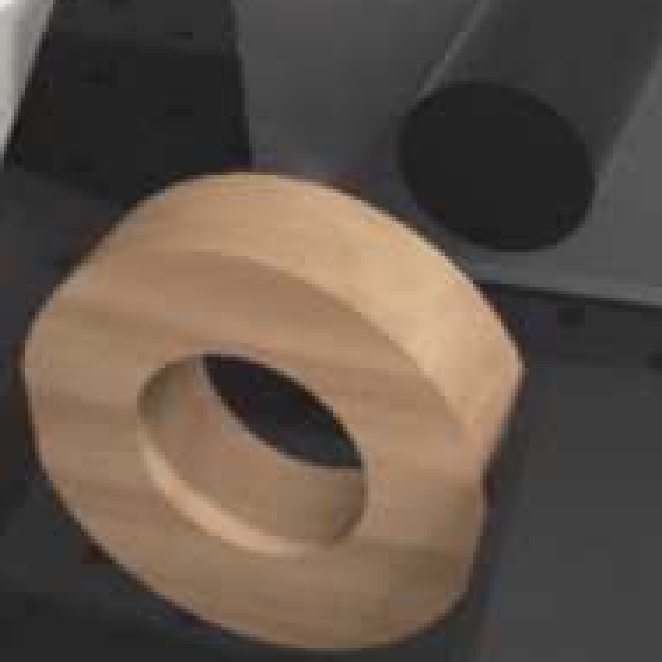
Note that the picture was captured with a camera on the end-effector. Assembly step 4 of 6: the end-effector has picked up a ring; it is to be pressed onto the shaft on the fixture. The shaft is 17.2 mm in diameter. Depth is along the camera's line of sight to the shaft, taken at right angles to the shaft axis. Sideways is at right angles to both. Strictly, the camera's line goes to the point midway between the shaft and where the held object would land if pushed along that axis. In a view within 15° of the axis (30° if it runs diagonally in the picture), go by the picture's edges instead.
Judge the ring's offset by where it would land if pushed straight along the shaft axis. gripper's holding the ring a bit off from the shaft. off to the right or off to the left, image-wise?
to the left
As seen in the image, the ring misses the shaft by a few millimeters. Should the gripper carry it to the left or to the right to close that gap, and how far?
To the right, 4 mm
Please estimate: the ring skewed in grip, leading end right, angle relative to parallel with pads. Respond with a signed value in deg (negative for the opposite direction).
13
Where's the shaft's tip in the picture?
(495, 168)
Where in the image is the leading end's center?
(310, 374)
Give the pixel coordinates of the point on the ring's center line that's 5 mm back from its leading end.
(277, 419)
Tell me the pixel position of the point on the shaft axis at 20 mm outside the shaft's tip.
(406, 321)
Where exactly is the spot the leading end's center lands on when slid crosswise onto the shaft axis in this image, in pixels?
(369, 385)
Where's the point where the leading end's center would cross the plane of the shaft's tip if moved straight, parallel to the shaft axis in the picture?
(444, 159)
